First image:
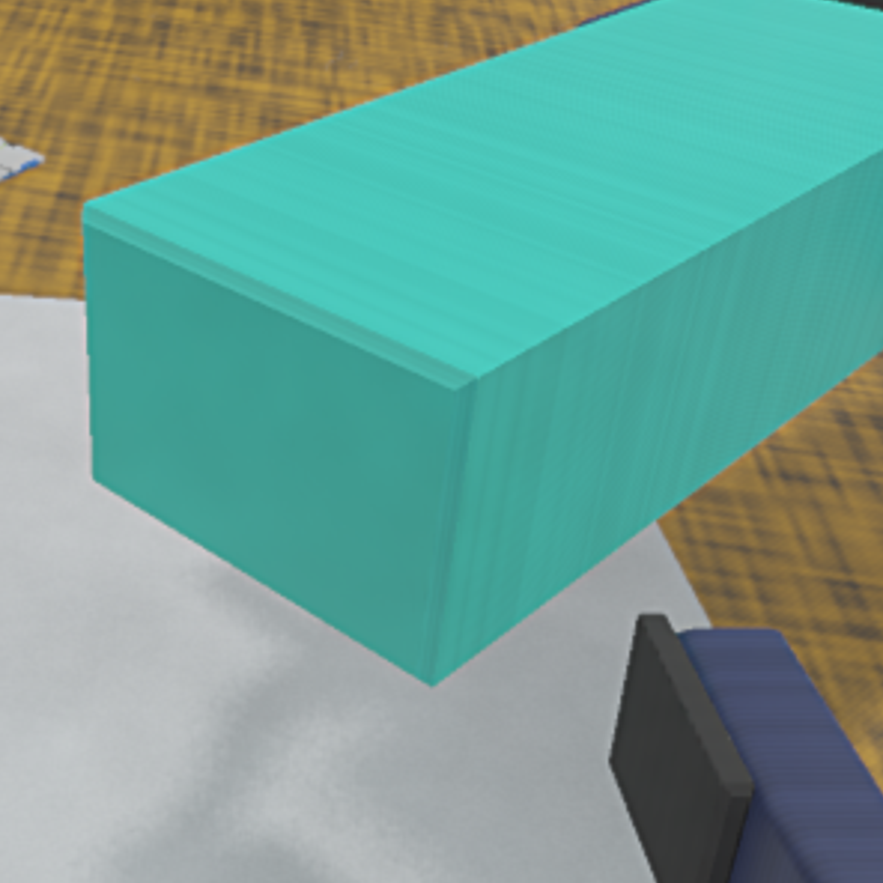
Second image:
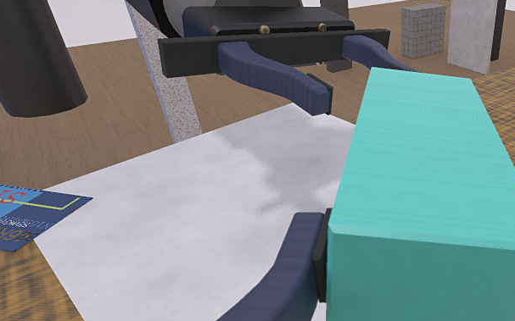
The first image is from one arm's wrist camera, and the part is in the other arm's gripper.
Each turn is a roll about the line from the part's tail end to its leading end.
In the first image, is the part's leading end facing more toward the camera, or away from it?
Toward
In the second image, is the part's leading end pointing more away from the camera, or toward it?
Away
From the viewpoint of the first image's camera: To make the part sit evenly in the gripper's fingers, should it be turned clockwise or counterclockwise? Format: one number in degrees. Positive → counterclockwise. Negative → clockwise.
-6.8
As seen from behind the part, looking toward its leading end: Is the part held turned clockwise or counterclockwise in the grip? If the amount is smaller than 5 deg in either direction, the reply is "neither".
Clockwise
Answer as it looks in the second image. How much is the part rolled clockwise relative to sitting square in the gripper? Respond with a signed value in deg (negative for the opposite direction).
6.8
